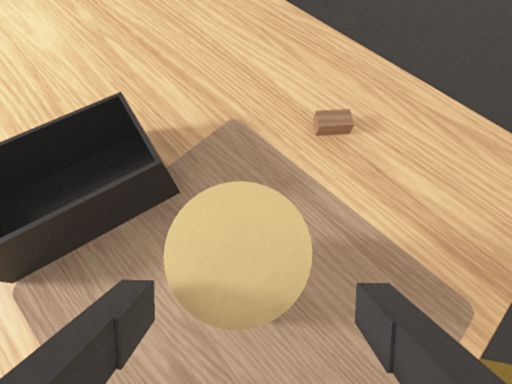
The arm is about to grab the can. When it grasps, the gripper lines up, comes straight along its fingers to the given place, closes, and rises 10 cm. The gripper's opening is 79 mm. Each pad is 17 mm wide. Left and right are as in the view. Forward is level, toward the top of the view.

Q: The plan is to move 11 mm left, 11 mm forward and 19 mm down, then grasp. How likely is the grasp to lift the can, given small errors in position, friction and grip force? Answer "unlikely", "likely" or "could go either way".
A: likely

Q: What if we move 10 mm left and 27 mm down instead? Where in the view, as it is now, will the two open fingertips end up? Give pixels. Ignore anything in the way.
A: [154, 302] and [315, 304]

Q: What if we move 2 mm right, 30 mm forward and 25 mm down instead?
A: [185, 241] and [333, 242]

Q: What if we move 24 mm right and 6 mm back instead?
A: [214, 316] and [418, 319]

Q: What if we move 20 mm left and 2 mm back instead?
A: [104, 304] and [305, 306]
